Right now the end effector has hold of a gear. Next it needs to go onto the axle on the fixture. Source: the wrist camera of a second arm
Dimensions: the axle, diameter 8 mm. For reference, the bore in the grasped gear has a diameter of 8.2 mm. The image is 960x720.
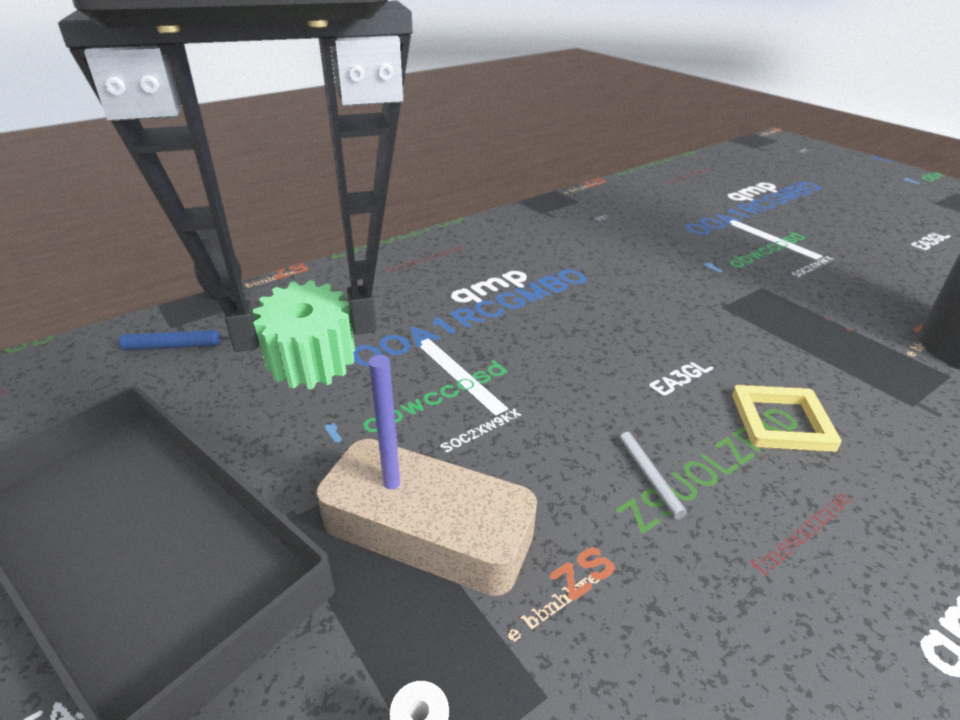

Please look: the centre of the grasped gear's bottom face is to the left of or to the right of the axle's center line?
left
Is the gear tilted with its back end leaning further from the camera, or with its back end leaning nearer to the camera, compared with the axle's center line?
nearer
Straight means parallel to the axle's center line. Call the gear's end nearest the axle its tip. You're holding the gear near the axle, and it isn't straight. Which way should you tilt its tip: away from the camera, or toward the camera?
toward
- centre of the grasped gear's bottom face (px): x=310, y=356
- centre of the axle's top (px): x=379, y=361
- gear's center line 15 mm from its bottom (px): x=304, y=327
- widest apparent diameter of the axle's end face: 21 px
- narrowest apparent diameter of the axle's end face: 12 px
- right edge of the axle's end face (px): x=389, y=359
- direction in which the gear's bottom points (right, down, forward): [-0.05, 0.70, 0.72]
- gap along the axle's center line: 4.5 mm
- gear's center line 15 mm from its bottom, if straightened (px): x=304, y=323
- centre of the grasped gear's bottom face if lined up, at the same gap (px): x=378, y=351
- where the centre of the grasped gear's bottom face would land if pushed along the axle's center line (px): x=312, y=365
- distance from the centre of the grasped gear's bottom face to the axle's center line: 25.6 mm
